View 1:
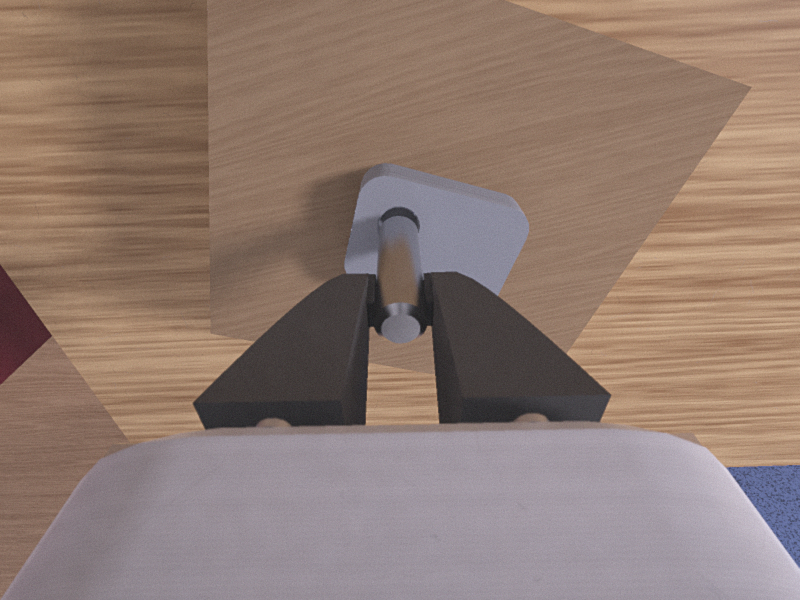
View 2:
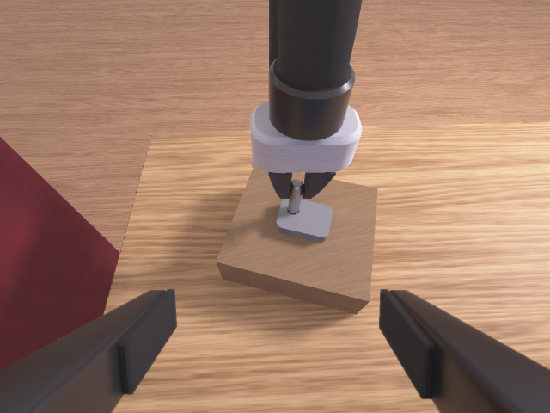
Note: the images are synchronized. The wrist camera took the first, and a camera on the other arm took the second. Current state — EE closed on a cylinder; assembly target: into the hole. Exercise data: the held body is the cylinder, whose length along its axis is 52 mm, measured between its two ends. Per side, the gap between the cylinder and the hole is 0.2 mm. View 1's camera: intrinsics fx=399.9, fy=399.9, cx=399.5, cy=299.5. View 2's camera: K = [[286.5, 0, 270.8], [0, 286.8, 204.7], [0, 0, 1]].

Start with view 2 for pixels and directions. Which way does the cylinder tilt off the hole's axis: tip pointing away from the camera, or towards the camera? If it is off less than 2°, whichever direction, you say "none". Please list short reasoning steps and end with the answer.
If it were straight, the cylinder would be seen about 33° from end-on
It's seen about 32° from end-on
Its back end leans 33 - 32 = 1° towards the camera, so its tip points away from the camera
=> none
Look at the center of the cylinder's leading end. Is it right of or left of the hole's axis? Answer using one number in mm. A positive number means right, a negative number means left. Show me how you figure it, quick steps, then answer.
Tip at [293, 208], hole at [293, 209]
Gap along the axis ≈ 2.3 mm
Pushed straight in, it lands at [293, 210]
Its miss has a component of 0.1 px right
Scale that way ≈ 0.84 px/mm
Offset = 0.1 / 0.84 = 0.1 mm
=> 0.1
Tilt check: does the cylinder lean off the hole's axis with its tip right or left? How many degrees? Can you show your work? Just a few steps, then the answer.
Tip at [293, 208]
50 mm back along its center line: [297, 183]
If it were straight, that would be at [296, 182]
The difference has a component of 0.4 px right
At about 0.96 px/mm, that's 0.4 / 0.96 = 0.4 mm
Its back end leans asin(0.4 / 50) = 0° that way
=> 0°
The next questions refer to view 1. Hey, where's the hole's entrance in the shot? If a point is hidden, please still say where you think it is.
[398, 226]
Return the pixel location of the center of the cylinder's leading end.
[398, 231]
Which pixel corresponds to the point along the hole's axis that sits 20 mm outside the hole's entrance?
[398, 254]
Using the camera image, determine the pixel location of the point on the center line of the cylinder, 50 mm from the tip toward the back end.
[400, 325]
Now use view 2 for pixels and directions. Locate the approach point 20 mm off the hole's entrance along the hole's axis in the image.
[294, 199]
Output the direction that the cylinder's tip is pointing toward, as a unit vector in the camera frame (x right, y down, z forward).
[-0.01, 0.53, 0.85]
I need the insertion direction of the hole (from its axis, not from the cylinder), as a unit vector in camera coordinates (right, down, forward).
[-0.01, 0.56, 0.83]
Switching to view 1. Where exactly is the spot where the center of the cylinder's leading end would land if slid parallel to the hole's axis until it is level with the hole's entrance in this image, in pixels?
[398, 228]
